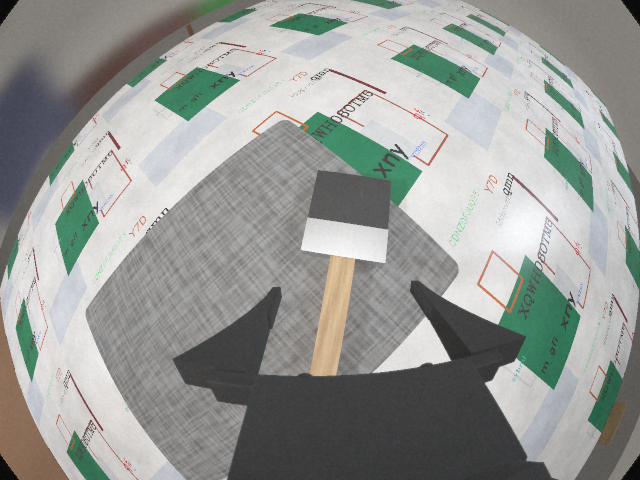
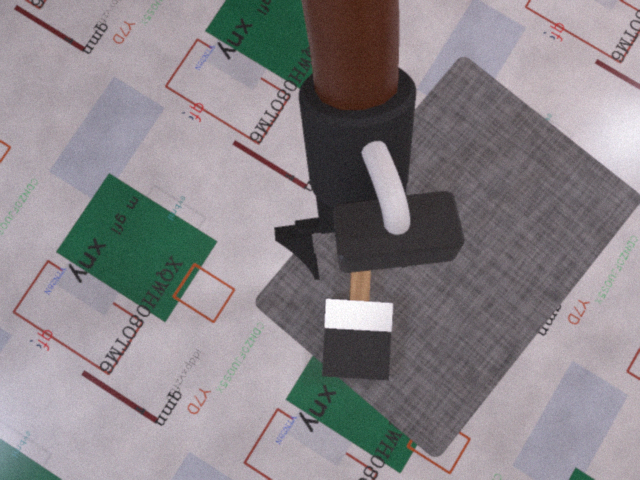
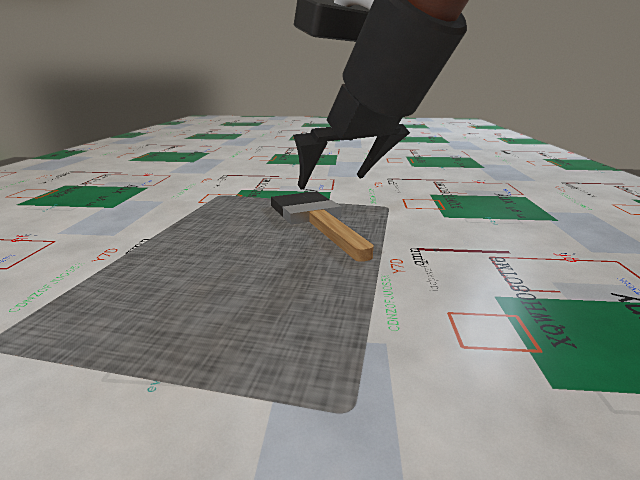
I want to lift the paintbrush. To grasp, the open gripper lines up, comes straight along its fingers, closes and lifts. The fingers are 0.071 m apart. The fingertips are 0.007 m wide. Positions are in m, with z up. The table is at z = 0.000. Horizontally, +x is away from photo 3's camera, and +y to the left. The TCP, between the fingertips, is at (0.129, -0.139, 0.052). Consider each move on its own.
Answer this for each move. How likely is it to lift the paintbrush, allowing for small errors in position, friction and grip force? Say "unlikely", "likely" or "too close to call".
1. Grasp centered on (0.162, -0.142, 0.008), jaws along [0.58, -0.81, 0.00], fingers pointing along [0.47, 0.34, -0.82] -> likely
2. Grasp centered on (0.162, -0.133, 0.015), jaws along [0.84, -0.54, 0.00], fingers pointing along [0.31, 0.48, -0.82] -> unlikely
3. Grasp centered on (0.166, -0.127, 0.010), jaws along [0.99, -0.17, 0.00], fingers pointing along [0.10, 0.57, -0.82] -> unlikely
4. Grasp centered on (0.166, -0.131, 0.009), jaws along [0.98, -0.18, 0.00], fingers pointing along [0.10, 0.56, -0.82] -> unlikely
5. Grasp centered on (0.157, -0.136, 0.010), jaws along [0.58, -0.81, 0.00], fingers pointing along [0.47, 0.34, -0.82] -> likely
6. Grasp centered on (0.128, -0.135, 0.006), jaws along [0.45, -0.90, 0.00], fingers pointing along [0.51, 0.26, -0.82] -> likely
